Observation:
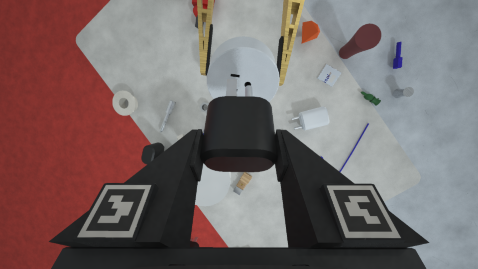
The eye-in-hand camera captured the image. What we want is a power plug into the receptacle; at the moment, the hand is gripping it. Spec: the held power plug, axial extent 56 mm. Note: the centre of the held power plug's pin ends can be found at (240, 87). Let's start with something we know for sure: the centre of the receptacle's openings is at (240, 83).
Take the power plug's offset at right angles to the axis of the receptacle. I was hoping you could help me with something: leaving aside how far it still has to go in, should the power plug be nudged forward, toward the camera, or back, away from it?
back
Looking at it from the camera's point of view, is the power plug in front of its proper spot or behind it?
front
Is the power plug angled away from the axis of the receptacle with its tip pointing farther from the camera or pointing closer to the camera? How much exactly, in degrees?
Closer, 9°
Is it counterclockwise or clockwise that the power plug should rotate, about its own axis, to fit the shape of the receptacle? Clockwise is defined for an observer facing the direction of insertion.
Clockwise
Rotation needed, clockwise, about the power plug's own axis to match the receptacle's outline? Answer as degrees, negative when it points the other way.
8
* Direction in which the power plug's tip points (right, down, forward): [0.01, -0.84, 0.54]
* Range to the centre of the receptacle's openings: 14.0 cm
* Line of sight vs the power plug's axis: 42°
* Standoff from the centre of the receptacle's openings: 21 mm
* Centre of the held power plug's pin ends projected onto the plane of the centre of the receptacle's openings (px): (240, 72)
